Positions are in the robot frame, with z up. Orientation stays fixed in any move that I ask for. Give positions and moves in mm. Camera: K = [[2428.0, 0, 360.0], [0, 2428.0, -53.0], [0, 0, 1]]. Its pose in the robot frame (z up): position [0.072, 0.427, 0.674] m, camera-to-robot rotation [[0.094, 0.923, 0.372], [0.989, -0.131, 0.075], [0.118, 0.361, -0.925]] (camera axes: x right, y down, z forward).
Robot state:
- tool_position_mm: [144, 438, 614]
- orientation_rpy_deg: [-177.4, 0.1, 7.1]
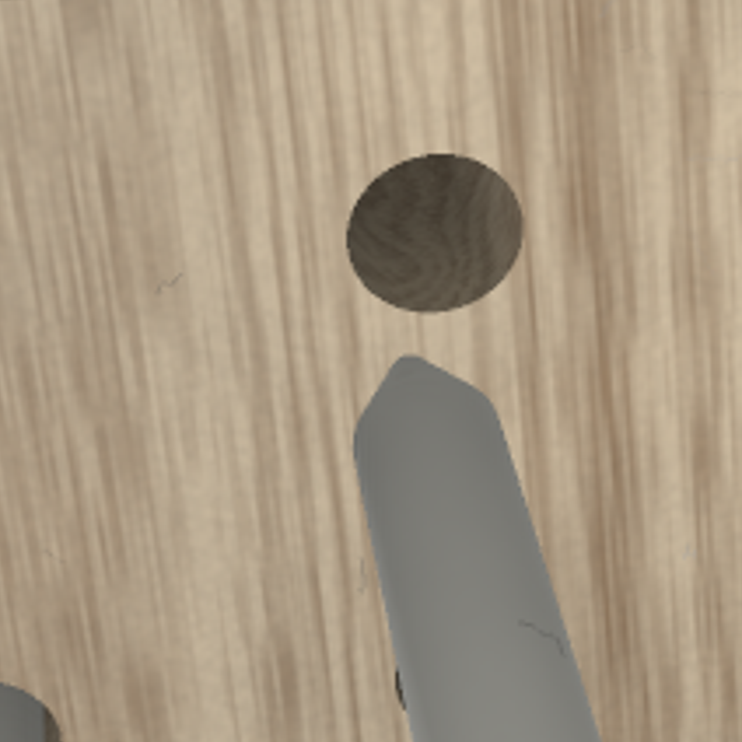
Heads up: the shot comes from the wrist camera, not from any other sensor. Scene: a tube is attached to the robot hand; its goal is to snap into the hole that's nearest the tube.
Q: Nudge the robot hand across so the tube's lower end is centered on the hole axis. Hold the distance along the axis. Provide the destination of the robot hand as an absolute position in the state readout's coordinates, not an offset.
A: [139, 441, 614]
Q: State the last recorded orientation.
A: [-177.4, 0.1, 7.1]
